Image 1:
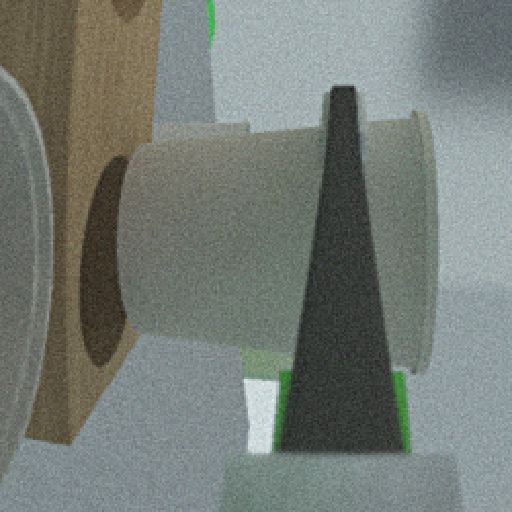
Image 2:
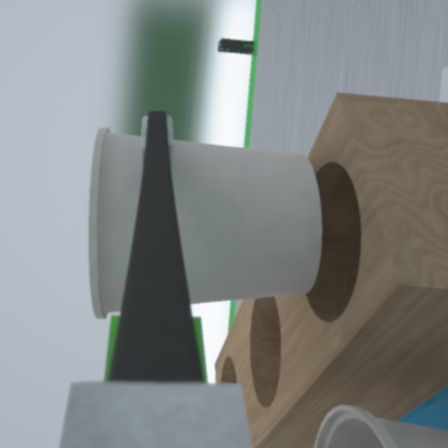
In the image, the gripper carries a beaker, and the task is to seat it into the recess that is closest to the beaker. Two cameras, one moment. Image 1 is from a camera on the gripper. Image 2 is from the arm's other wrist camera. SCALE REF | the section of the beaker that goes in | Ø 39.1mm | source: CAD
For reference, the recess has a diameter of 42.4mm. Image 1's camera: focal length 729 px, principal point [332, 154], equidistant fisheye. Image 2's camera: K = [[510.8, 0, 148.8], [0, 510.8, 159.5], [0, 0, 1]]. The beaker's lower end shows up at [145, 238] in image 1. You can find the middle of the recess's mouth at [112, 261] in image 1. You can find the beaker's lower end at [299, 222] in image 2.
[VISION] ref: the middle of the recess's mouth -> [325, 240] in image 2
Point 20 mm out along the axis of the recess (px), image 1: [210, 272]
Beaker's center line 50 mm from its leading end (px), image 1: [389, 242]
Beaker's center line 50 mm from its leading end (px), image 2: [123, 221]
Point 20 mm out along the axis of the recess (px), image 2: [252, 233]
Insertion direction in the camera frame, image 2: [1.00, 0.09, 0.03]
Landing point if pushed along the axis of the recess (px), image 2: [316, 223]
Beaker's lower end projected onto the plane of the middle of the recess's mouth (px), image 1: [122, 236]
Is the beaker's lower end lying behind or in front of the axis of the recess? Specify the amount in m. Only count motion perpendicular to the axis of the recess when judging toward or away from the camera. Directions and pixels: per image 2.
Behind, 0.0072 m
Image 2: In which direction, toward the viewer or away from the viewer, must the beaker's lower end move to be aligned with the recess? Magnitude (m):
Toward, 0.0072 m
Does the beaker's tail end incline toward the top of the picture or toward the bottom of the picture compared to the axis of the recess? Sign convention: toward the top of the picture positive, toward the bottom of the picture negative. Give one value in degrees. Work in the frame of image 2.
-4
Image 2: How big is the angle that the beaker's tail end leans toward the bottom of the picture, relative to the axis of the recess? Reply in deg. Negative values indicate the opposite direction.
4
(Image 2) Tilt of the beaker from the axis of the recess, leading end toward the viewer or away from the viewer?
Toward
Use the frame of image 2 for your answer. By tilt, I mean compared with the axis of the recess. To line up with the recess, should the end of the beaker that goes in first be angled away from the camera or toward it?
away
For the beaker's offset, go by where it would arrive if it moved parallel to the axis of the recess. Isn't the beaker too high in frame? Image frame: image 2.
Yes
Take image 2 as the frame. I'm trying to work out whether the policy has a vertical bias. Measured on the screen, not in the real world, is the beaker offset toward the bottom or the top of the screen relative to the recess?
Top
